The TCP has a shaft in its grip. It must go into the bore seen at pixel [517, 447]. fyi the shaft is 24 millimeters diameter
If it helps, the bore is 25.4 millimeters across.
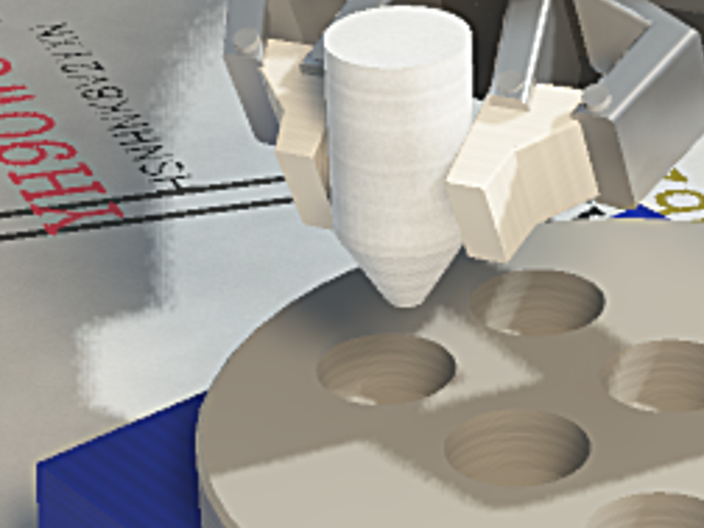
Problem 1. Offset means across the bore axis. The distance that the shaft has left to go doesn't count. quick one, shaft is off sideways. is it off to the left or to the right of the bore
to the left

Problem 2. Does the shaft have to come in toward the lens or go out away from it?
in
